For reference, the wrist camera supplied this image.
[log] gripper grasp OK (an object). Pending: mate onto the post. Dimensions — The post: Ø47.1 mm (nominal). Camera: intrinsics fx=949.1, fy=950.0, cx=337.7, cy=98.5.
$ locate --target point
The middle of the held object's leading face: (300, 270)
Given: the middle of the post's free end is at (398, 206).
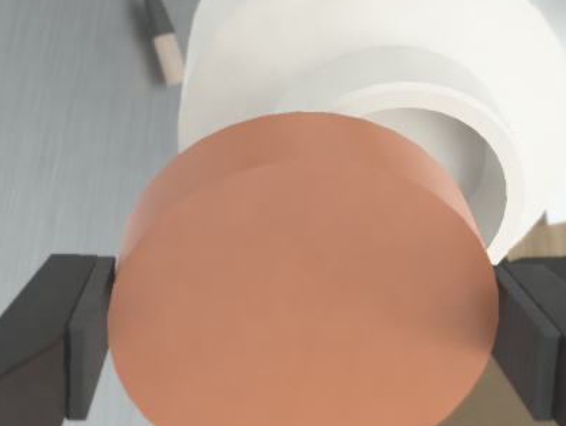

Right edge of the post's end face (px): (525, 182)
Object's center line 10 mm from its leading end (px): (305, 313)
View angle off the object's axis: 36°
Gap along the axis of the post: 23 mm
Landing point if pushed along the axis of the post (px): (293, 190)
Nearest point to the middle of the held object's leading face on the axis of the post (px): (420, 287)
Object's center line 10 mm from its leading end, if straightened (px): (304, 313)
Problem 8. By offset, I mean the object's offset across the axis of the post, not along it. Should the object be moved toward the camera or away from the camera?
away from the camera
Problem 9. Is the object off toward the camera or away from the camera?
toward the camera
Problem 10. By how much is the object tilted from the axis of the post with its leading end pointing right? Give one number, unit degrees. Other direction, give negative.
0
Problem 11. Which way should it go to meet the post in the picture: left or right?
Right
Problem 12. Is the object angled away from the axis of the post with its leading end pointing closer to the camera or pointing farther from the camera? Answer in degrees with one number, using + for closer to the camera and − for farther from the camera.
0
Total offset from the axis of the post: 19 mm
